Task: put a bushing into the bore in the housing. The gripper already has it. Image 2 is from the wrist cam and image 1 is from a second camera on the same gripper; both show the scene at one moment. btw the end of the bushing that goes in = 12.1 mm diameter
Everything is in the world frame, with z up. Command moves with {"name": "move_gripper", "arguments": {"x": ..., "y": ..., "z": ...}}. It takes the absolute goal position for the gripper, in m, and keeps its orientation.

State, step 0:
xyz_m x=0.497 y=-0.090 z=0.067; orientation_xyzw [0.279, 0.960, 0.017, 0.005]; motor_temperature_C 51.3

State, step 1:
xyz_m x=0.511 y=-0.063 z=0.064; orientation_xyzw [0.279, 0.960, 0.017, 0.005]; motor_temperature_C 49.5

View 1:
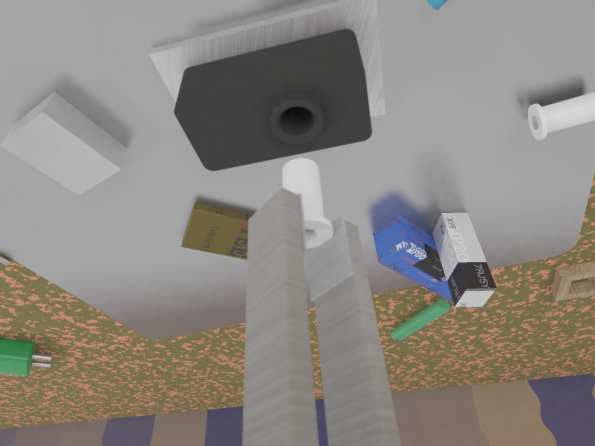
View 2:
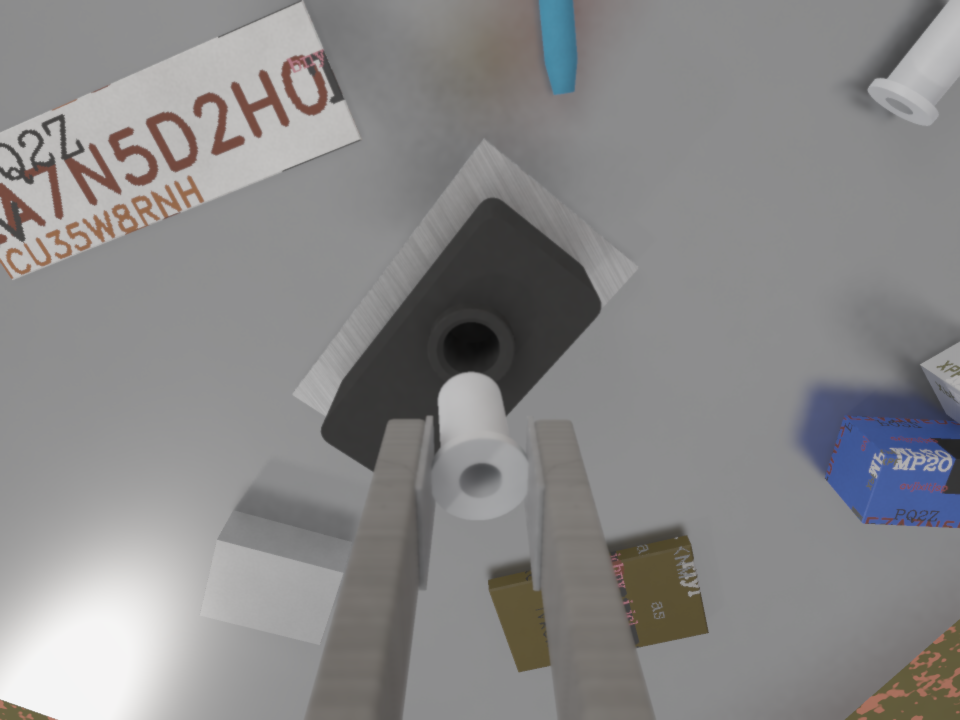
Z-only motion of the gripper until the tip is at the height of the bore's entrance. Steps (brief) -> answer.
Now at x=0.511 y=-0.063 z=0.064
Move by x=0.000 y=0.000 z=-0.025
x: 0.511 + 0.000 = 0.511
y: -0.063 + 0.000 = -0.063
z: 0.064 - 0.025 = 0.039
So: {"name": "move_gripper", "arguments": {"x": 0.511, "y": -0.063, "z": 0.039}}
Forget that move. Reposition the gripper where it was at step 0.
{"name": "move_gripper", "arguments": {"x": 0.497, "y": -0.090, "z": 0.067}}
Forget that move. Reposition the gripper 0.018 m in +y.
{"name": "move_gripper", "arguments": {"x": 0.511, "y": -0.045, "z": 0.064}}
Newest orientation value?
[0.279, 0.960, 0.017, 0.005]
